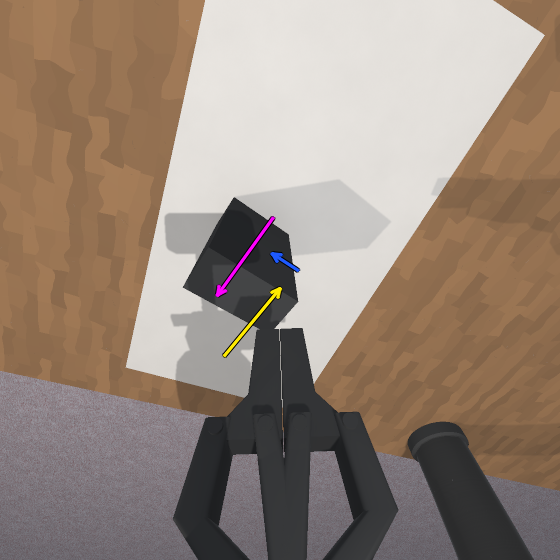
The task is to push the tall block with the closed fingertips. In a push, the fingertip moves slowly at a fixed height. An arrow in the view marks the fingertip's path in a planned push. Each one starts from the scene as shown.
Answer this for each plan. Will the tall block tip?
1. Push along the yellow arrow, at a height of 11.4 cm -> Yes.
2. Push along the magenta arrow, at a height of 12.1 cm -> Yes.
